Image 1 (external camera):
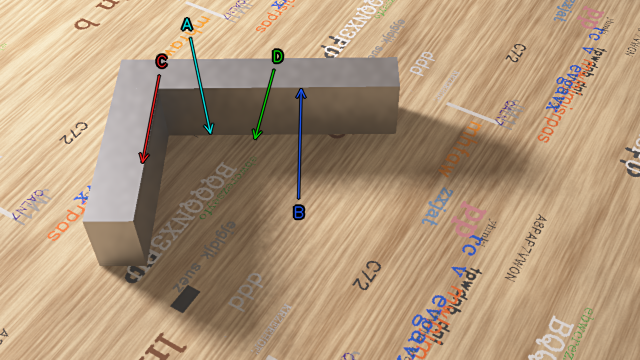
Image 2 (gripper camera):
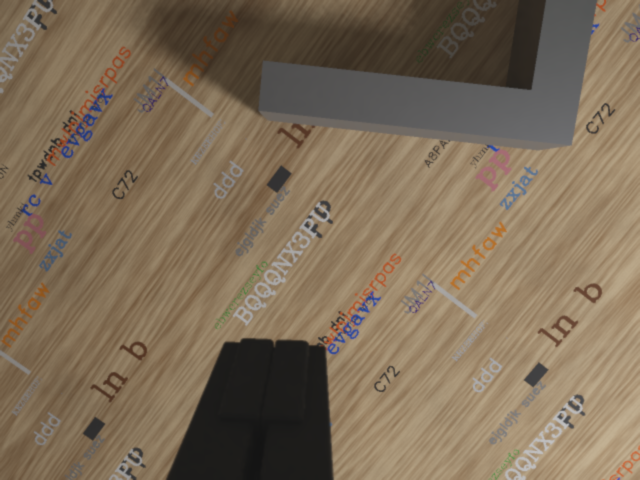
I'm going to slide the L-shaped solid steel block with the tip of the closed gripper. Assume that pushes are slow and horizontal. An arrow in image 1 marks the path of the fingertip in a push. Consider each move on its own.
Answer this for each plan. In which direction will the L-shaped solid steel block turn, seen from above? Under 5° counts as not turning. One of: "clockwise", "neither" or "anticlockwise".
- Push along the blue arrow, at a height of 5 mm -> anticlockwise
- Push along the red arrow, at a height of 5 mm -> anticlockwise
